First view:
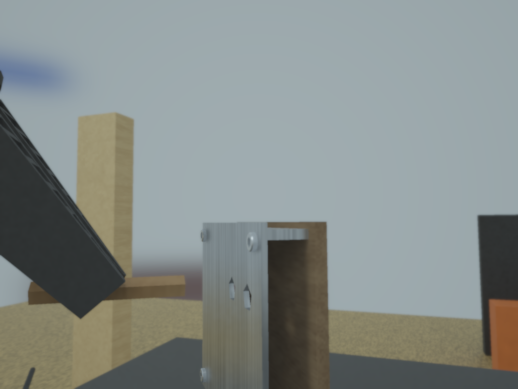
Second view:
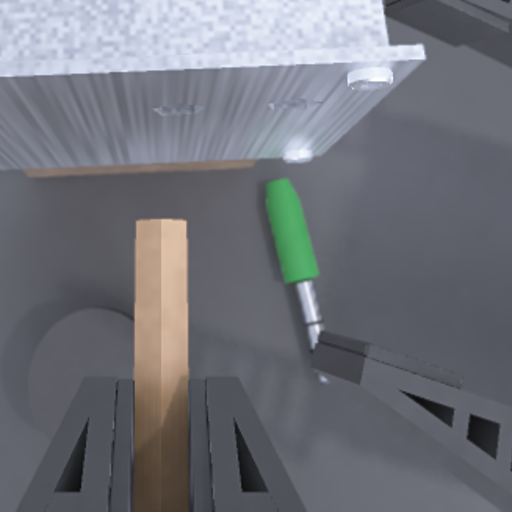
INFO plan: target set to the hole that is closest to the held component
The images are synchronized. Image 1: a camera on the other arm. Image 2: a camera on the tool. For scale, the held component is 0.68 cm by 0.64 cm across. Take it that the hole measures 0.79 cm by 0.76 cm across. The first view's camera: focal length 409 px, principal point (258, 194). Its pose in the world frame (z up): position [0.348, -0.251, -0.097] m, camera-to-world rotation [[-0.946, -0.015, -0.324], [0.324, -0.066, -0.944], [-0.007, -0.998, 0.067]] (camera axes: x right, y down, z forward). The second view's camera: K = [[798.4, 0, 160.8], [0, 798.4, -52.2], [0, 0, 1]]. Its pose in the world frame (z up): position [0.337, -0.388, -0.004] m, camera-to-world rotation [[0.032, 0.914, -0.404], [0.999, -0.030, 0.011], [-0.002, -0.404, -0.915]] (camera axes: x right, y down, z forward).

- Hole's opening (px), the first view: (231, 289)
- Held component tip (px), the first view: (184, 286)
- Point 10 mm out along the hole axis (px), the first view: (202, 291)
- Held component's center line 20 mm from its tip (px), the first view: (119, 289)
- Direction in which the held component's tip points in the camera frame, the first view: [0.96, 0.02, 0.29]
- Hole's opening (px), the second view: (179, 109)
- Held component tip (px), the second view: (161, 221)
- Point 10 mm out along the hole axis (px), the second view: (182, 181)
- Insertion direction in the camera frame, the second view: [-0.04, -0.91, 0.40]
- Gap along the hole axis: 15.4 mm
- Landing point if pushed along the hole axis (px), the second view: (156, 108)
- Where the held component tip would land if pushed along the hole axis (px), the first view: (229, 283)
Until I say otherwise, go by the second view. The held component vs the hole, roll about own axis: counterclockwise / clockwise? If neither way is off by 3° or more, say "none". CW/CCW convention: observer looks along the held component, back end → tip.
none
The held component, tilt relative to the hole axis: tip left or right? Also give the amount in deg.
2° right
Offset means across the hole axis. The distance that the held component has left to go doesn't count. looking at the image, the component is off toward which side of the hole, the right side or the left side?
the left side
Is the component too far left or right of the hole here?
left
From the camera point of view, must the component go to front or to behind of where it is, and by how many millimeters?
To behind, 1.5 mm
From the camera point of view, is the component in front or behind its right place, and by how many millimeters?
In front, 1.5 mm
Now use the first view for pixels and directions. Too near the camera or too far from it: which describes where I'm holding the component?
Too far from it.
